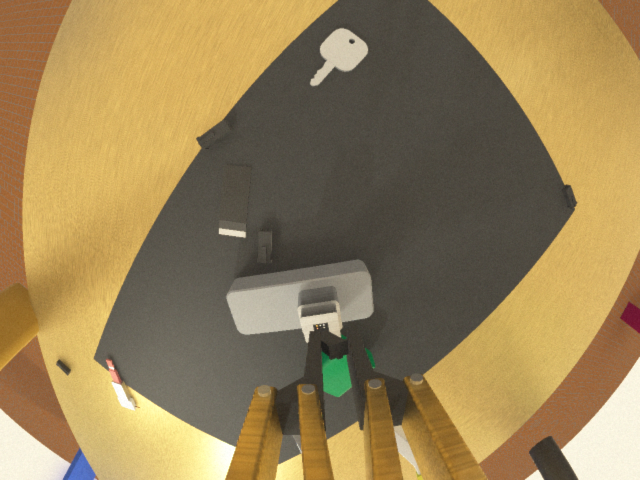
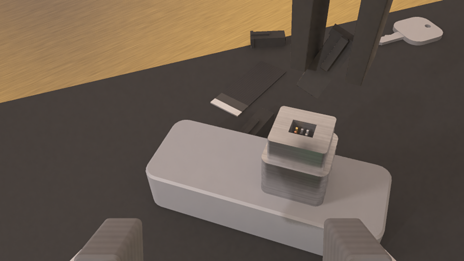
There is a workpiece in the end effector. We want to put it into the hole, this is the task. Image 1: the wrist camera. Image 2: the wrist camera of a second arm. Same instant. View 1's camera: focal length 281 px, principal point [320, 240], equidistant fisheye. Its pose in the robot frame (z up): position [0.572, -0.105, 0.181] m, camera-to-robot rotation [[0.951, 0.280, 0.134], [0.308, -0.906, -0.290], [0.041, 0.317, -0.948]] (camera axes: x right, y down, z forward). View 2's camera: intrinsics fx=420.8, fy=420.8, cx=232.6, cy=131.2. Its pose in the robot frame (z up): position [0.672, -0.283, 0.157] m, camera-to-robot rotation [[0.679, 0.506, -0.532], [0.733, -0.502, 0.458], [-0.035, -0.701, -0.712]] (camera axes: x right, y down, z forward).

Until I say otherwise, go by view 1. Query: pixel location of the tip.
[320, 337]
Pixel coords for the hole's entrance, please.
[321, 328]
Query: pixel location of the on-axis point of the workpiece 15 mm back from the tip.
[332, 345]
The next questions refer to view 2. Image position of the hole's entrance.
[302, 128]
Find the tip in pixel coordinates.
[308, 89]
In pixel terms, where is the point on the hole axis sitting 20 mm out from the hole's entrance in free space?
[307, 84]
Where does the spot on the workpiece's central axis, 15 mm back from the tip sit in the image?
[333, 53]
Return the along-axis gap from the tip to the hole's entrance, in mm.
14 mm
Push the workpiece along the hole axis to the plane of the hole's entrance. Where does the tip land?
[304, 119]
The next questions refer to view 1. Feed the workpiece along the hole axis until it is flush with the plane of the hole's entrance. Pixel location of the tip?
[319, 322]
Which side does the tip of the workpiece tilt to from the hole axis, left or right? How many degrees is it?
Left, 22 deg
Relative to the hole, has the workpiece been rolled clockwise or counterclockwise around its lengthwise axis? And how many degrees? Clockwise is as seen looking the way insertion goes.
Clockwise, 4 deg
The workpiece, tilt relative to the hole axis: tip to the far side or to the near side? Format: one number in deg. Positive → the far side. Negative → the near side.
+20
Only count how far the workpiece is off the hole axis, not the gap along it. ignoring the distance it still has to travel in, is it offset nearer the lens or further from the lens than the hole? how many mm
nearer the lens, 5 mm
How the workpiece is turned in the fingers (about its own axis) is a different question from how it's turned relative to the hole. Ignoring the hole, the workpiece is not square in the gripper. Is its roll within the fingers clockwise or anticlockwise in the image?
Anticlockwise
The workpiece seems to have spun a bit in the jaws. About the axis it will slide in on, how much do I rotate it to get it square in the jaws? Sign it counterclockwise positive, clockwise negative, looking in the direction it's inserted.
-7°
